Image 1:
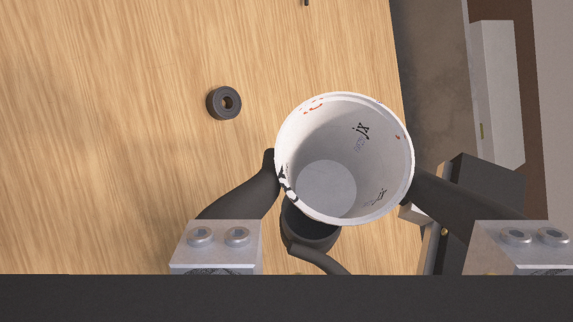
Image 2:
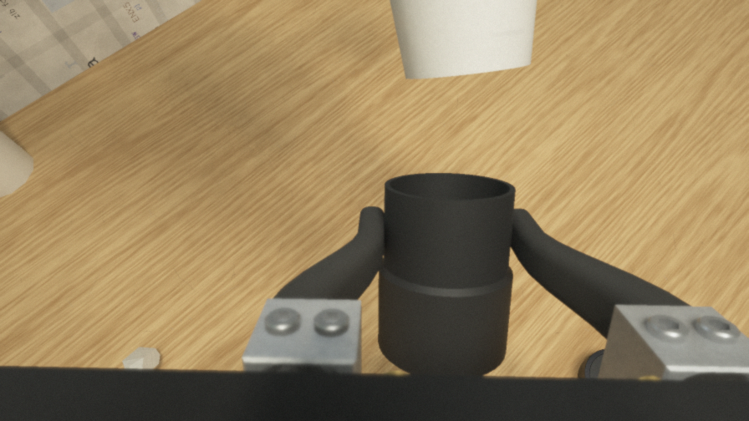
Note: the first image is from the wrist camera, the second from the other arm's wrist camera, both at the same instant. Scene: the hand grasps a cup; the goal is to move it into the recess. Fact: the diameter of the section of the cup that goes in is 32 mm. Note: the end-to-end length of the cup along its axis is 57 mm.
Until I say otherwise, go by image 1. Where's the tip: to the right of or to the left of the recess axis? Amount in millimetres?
3.3 mm right
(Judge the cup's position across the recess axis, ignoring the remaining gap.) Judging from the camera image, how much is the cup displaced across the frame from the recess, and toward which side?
3.3 mm toward the right
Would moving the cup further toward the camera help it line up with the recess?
Yes
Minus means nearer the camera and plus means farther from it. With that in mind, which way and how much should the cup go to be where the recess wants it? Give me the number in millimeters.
-2.5 mm
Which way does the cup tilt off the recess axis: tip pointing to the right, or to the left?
Left
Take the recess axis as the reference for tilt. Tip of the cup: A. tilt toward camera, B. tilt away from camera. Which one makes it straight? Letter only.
A
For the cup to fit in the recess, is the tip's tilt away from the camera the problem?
Yes
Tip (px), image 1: (325, 189)
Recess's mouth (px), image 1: (313, 209)
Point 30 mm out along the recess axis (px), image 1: (317, 193)
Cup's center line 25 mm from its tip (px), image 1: (332, 177)
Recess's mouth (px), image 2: (448, 185)
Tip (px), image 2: (466, 71)
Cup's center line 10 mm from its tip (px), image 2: (464, 30)
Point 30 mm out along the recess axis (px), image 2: (454, 76)
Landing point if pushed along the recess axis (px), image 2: (459, 187)
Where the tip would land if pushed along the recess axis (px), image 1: (320, 207)
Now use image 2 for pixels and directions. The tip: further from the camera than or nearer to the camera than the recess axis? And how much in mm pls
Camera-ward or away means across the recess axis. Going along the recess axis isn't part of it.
2.7 mm nearer
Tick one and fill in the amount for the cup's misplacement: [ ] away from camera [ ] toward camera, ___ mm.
Toward camera, 2.7 mm
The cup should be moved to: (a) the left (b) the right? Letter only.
a
